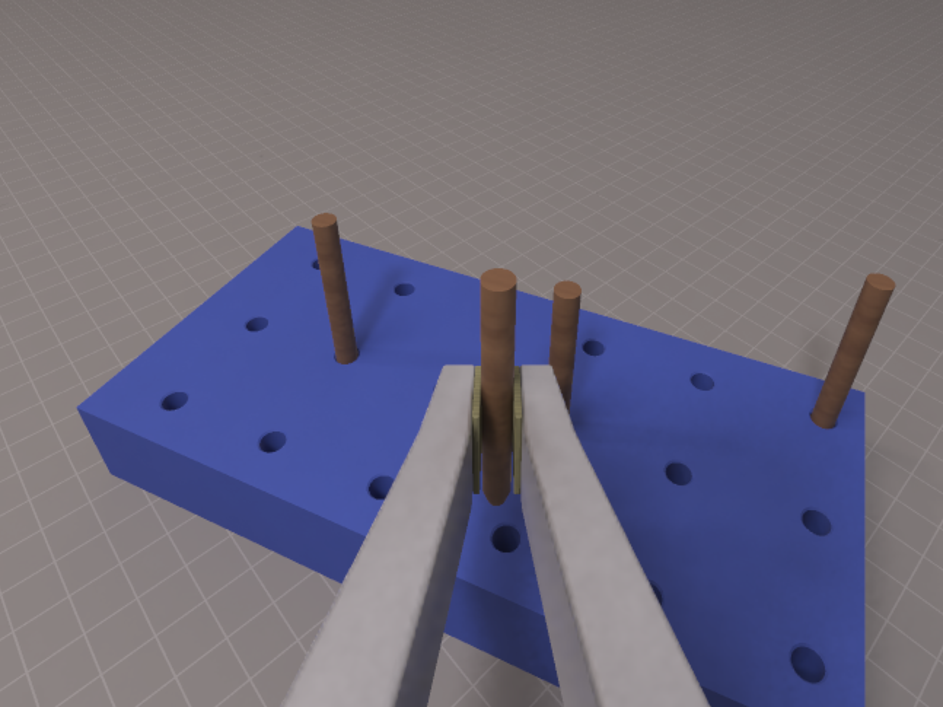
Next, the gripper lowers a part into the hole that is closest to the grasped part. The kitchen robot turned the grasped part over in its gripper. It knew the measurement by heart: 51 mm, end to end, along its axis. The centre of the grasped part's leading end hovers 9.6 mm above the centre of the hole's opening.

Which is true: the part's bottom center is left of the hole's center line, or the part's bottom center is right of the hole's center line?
Left
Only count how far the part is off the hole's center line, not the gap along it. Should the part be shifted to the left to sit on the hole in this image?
No
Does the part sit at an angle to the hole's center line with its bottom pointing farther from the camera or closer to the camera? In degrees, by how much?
Closer, 0.3°
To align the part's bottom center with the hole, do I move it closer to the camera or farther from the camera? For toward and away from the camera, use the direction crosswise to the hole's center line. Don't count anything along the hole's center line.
Closer
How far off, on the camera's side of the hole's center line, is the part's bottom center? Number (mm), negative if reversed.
-1.9
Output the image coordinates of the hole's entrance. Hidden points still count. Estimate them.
[506, 537]
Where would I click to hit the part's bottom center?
[496, 497]
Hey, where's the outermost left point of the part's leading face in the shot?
[487, 497]
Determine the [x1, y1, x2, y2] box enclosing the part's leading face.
[487, 489, 505, 506]
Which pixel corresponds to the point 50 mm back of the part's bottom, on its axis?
[498, 282]
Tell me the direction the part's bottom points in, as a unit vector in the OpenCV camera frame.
[-0.03, 0.83, 0.56]
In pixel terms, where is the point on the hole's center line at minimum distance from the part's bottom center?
[506, 507]
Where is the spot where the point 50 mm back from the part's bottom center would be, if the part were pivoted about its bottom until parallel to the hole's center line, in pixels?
[497, 283]
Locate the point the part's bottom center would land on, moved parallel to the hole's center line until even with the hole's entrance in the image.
[496, 528]
